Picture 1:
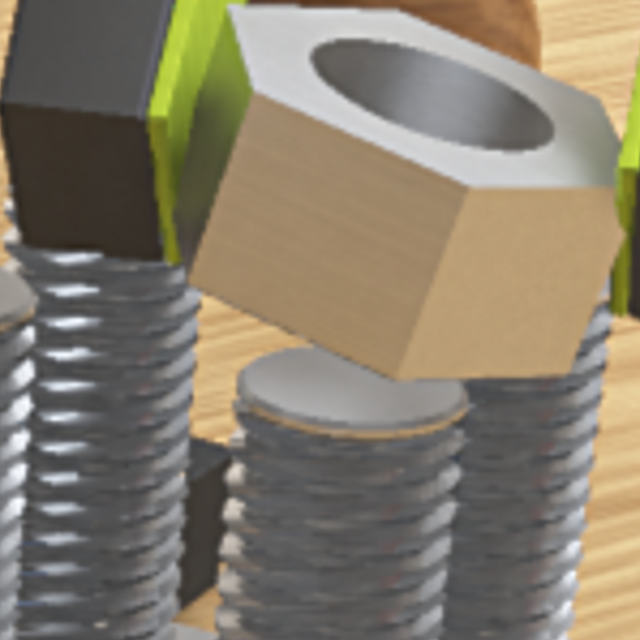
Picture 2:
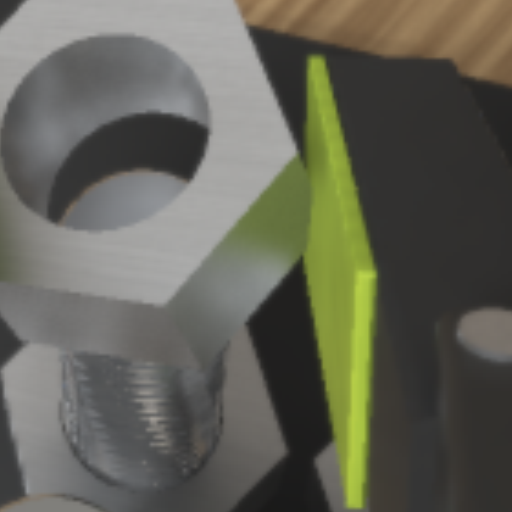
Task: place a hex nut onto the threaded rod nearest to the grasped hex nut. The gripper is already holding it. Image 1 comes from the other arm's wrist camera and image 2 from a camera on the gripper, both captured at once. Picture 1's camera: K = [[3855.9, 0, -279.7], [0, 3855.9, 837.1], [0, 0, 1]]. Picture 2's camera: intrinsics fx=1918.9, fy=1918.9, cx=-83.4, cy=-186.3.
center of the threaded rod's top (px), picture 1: [352, 382]
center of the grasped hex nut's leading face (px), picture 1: [361, 284]
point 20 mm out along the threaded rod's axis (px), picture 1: [382, 89]
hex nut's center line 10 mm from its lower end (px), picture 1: [413, 145]
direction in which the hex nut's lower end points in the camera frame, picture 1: [-0.25, 0.82, 0.52]
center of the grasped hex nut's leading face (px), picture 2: [145, 203]
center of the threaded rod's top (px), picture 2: [145, 253]
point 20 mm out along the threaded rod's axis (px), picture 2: [148, 150]
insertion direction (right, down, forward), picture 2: [0.09, 0.57, 0.81]
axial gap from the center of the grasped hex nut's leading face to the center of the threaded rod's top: 7.3 mm
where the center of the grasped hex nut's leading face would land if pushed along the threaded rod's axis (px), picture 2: [144, 239]
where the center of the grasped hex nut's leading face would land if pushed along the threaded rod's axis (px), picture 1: [350, 389]
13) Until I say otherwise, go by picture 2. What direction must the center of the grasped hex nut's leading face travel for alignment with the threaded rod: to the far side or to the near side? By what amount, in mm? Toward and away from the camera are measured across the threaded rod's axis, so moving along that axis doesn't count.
1.3 mm to the near side
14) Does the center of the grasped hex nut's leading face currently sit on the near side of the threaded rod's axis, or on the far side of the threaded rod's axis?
far side
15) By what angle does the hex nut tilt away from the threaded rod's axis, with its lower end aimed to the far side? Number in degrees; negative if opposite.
0
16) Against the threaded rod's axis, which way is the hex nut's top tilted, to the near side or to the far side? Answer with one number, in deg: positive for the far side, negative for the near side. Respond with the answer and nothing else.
0
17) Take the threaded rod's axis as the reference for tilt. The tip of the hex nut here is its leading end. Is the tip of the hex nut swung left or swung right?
It's swung right.
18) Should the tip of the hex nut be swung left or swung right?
It should be swung left.
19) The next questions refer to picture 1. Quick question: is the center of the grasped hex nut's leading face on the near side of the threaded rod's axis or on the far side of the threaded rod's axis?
near side
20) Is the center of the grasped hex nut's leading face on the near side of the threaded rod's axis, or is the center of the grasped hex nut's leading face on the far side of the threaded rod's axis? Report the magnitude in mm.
1.3 mm to the near side
